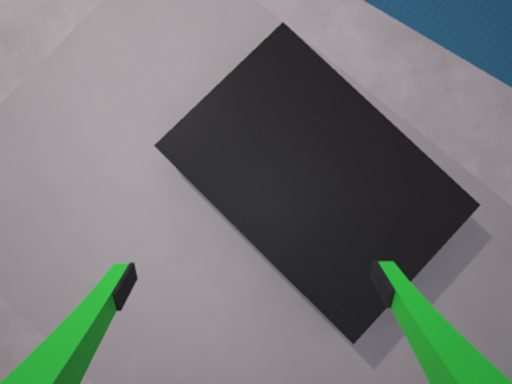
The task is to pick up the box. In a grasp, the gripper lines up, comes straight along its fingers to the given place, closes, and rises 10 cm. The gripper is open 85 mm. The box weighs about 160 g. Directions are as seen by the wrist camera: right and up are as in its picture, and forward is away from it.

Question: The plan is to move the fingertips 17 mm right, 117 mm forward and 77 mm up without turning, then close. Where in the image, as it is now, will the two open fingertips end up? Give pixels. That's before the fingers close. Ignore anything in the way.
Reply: (221, 127) and (333, 126)

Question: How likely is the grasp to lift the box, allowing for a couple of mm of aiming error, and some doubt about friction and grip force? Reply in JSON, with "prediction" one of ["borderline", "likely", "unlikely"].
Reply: {"prediction": "unlikely"}

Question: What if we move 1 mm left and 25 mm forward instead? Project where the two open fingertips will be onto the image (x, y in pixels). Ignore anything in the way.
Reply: (157, 255) and (347, 253)

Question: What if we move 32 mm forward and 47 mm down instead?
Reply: (164, 353) and (344, 351)

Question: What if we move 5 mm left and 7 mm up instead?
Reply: (123, 251) and (358, 250)

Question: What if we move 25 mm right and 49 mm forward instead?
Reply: (222, 245) and (382, 244)
